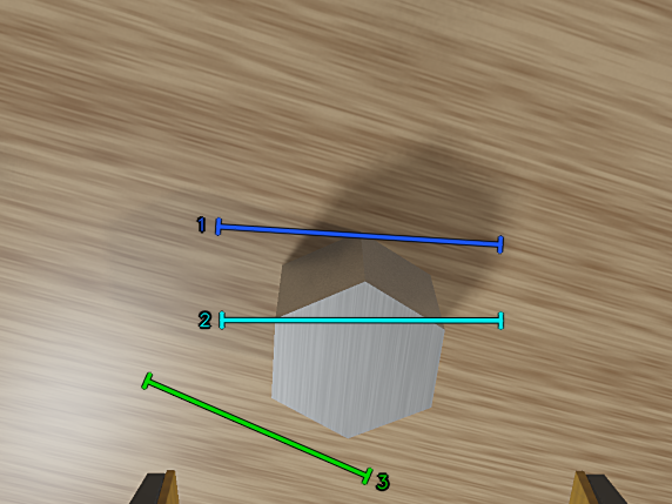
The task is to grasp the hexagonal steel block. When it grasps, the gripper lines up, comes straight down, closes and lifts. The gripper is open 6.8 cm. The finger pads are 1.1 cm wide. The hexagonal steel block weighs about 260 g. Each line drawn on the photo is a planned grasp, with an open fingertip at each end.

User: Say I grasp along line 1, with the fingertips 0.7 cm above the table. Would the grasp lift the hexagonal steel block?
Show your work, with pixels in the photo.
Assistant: Open fingertips: (218, 226) and (500, 244)
Way in: clear.
The fingers overlap it by 1.9 cm from their tips.
They meet a corner or a slope.
That's too steep for friction to hold.
Answer: No
